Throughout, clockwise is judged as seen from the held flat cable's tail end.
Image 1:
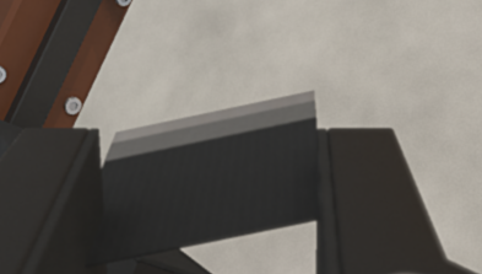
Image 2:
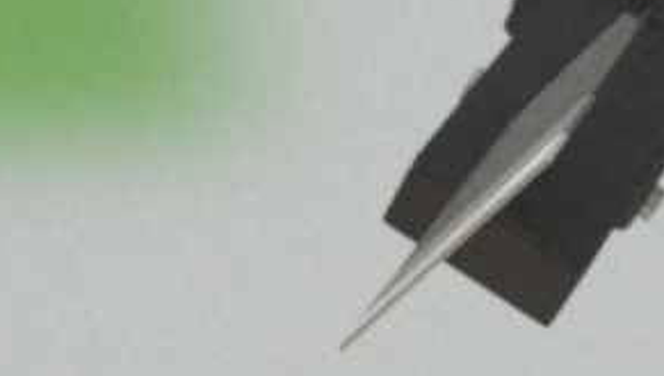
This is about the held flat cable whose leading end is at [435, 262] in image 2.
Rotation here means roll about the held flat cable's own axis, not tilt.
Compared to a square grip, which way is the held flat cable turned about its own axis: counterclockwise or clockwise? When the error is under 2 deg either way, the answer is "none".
Counterclockwise

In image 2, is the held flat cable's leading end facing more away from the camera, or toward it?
Toward
